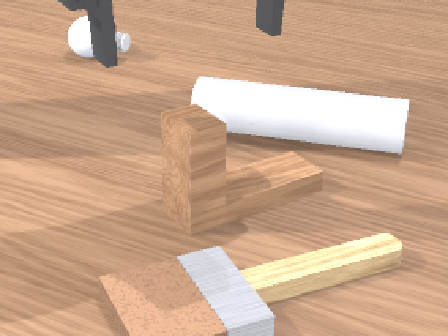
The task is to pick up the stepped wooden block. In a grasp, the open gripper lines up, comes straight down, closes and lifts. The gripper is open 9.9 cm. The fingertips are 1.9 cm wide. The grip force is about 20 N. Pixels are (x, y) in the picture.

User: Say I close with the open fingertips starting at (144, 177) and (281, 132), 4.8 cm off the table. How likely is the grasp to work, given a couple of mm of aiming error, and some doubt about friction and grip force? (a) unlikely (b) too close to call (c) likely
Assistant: c
